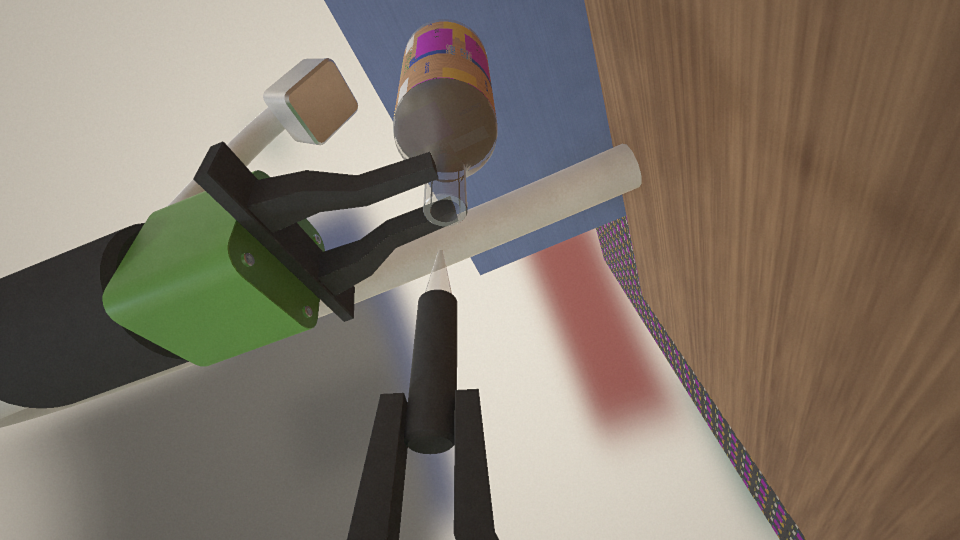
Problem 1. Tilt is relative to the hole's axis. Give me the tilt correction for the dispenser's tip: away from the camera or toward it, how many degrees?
Toward the camera, 7°
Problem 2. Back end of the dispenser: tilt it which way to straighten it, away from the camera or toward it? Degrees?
Away from the camera, 7°
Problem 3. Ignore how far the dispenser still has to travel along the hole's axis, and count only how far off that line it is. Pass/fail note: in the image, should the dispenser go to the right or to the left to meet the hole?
To the right
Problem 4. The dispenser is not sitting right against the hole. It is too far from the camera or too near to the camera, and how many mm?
Too far from the camera, by 6 mm.
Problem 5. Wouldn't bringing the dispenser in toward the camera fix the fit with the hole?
Yes
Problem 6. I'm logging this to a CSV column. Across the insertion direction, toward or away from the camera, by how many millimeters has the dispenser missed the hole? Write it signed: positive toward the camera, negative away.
-6
